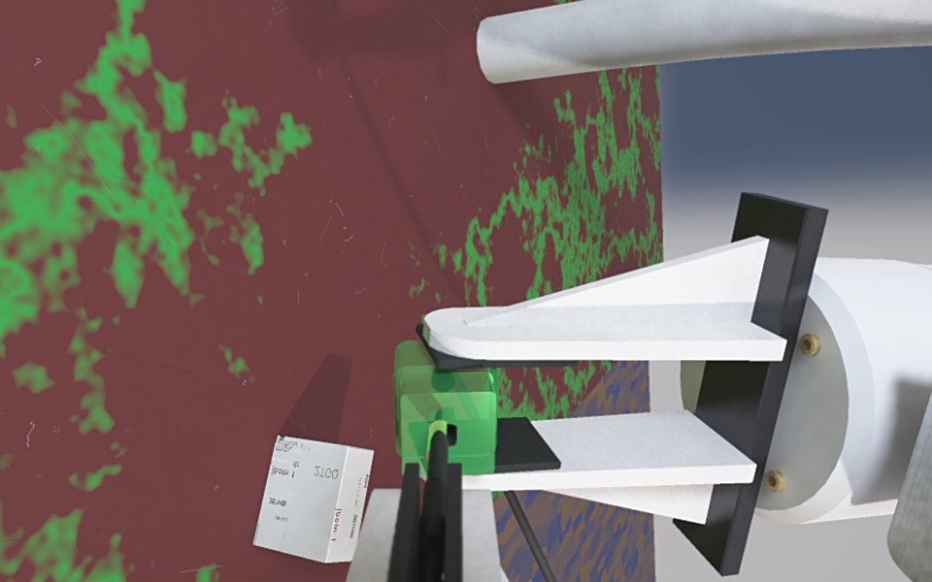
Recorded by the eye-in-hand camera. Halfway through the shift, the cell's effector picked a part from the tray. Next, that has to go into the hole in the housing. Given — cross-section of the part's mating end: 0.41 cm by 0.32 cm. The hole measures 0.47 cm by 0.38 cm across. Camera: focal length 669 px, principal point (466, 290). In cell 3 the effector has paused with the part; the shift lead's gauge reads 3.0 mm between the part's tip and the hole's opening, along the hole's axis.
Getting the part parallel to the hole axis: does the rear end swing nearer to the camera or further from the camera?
Further

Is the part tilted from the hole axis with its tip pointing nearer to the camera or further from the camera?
Further

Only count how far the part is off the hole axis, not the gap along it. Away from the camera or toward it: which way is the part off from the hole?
toward

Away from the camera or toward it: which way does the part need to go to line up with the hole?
away

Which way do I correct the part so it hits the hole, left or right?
right

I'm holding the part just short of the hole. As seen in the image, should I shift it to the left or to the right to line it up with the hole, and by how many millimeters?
To the right, 1.4 mm

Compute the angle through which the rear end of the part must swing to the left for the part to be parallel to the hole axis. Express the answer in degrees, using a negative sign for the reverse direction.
-4

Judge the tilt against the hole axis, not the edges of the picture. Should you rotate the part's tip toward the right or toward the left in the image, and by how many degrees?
Toward the left, 4°
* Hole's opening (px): (448, 435)
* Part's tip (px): (440, 429)
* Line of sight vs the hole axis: 30°
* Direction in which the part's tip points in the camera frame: [-0.01, -0.25, 0.97]
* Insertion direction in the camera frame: [-0.08, -0.30, 0.95]
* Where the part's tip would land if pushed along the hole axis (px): (439, 422)
